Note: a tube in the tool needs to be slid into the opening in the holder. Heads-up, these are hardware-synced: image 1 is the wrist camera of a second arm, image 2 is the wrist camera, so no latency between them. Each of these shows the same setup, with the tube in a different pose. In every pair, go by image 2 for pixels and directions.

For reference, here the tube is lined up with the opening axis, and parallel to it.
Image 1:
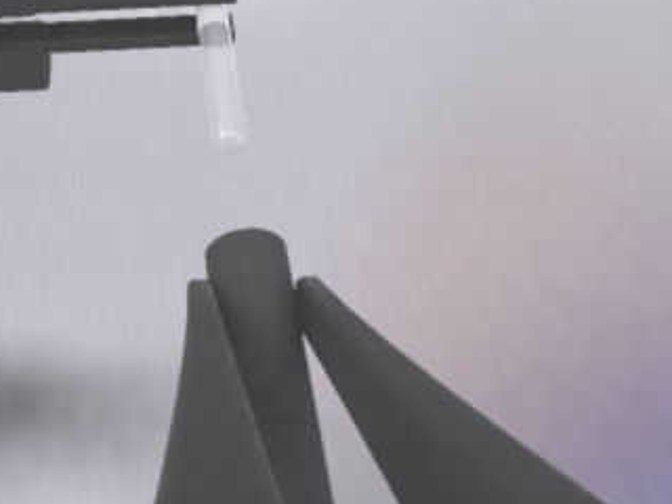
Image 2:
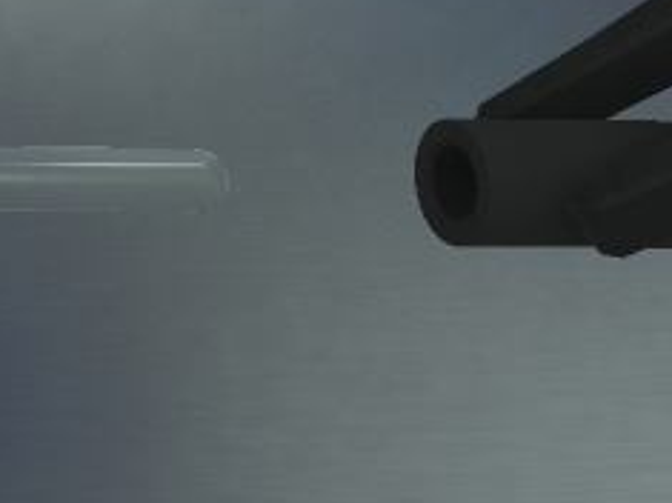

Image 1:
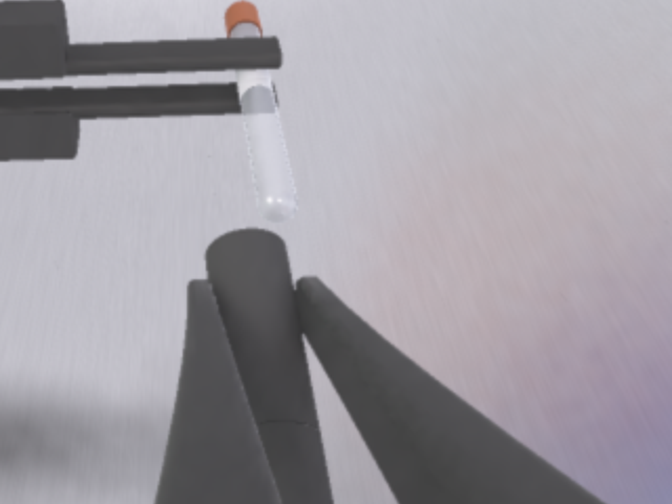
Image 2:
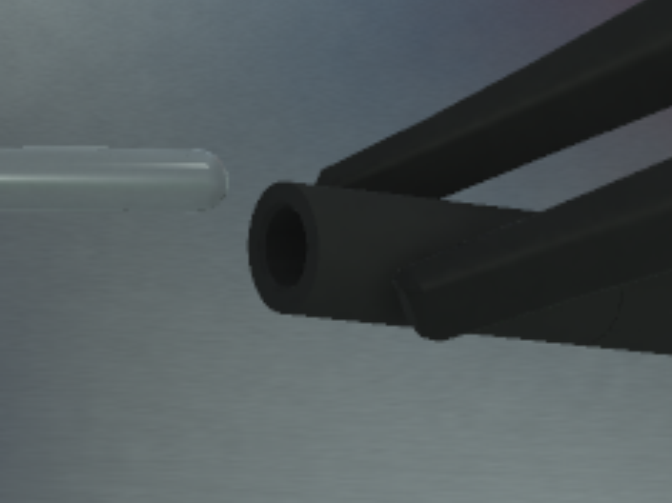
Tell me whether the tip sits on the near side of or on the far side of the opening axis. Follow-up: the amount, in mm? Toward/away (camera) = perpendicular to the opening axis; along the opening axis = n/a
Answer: Far side, 3.8 mm
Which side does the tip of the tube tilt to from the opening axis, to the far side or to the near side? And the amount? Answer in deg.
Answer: Near side, 5.9 degrees
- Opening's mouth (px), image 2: (281, 246)

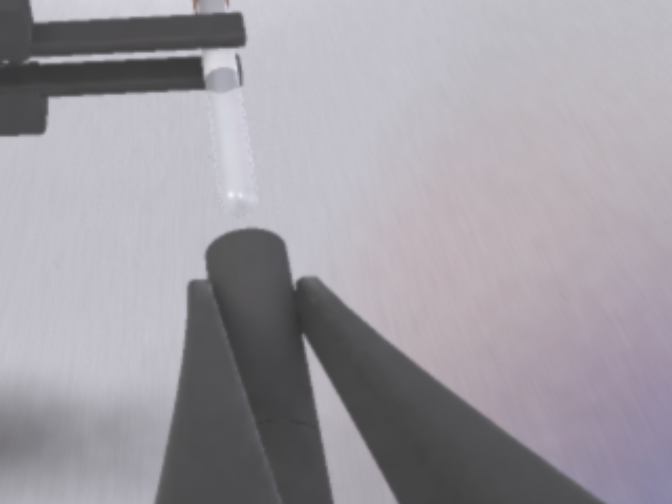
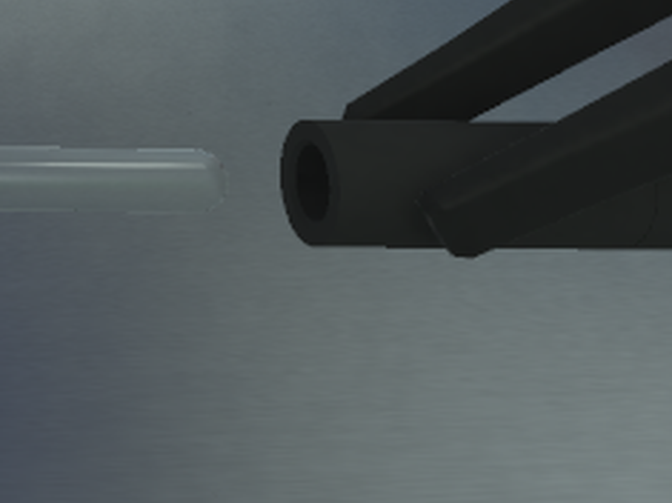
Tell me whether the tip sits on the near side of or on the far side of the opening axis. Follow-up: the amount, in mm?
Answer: Far side, 0.2 mm
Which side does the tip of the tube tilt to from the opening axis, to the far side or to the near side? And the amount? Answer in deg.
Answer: Far side, 0.1 degrees
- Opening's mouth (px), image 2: (308, 182)

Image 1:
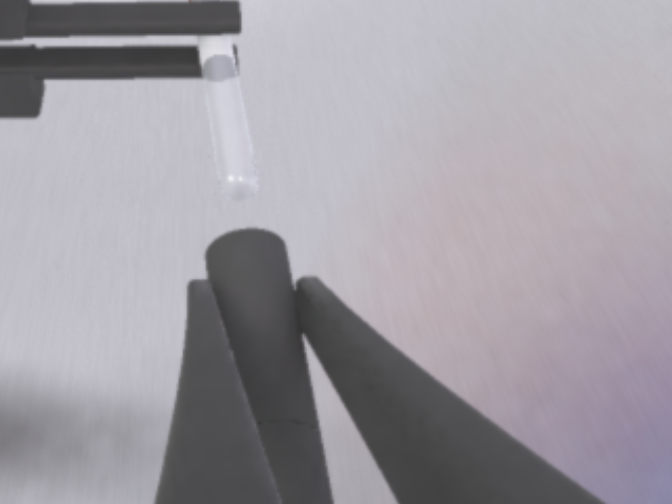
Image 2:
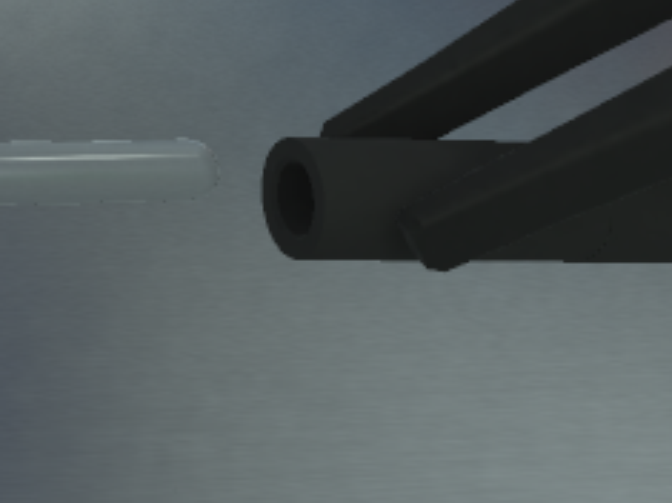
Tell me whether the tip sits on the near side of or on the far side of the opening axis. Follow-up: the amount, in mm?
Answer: Near side, 2.5 mm
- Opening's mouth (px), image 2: (291, 198)

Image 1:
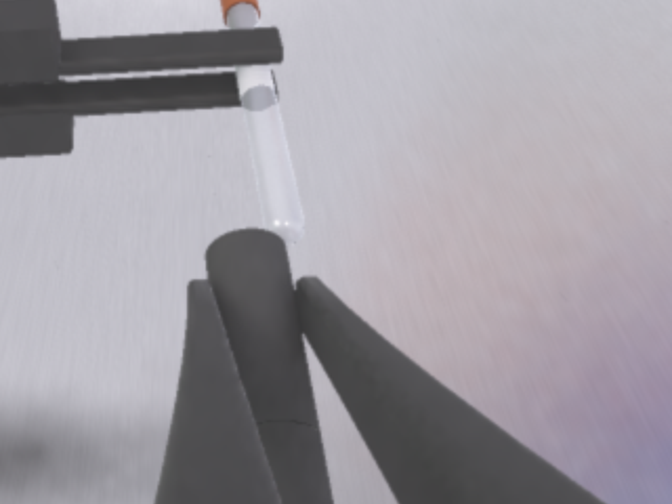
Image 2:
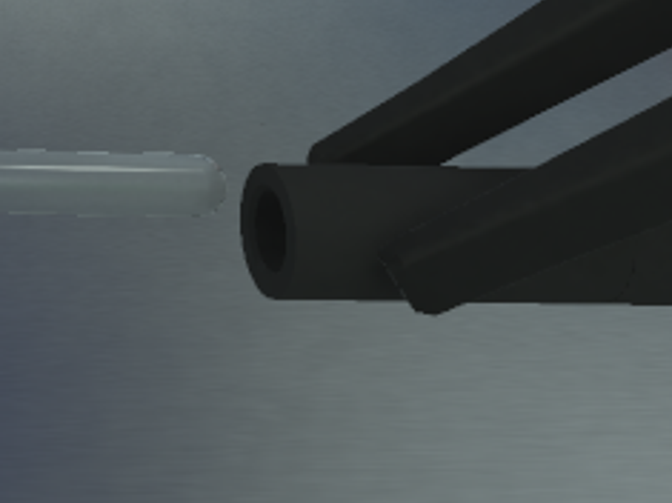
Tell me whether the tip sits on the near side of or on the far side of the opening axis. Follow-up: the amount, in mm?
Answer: Far side, 7.0 mm
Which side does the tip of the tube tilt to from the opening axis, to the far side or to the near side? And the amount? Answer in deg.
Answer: Far side, 1.5 degrees
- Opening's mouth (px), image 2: (266, 230)
